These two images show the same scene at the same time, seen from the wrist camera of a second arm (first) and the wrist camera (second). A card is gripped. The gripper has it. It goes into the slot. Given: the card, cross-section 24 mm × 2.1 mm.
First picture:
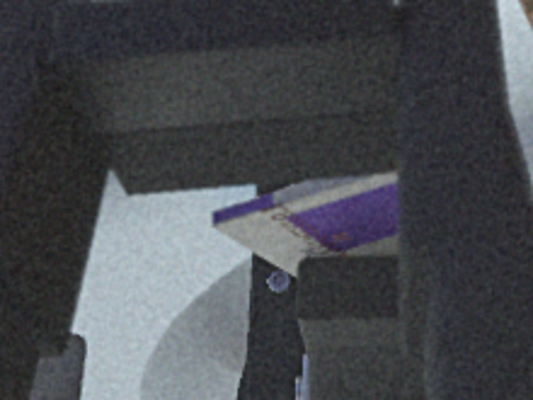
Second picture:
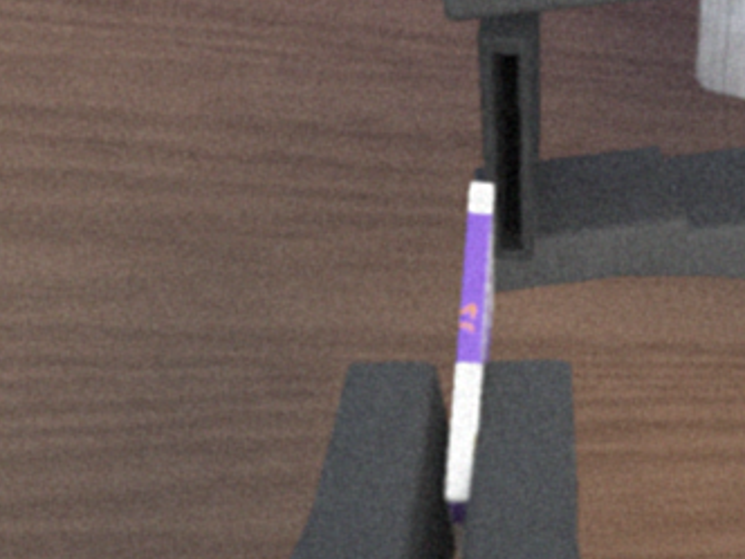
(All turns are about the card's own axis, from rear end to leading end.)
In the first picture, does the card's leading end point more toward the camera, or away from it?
toward
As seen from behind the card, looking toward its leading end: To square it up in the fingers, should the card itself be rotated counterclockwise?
yes
